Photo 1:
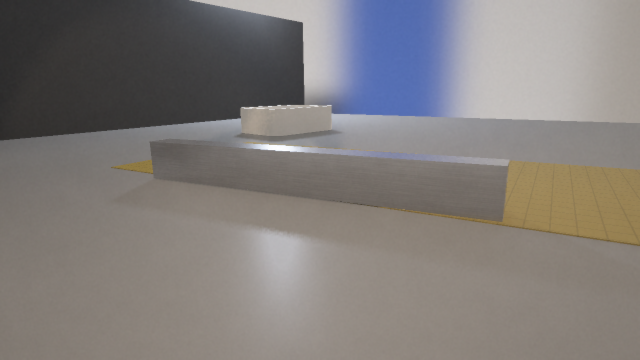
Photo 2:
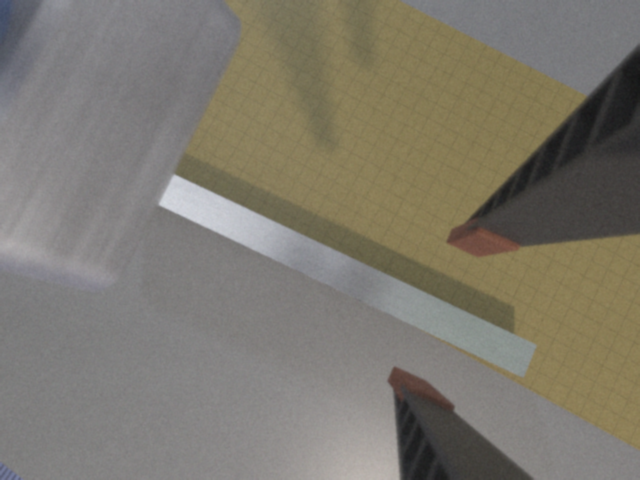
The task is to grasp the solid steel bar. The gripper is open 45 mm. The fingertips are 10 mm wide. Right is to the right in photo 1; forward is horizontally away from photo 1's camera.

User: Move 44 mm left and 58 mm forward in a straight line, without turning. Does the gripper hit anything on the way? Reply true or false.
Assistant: false
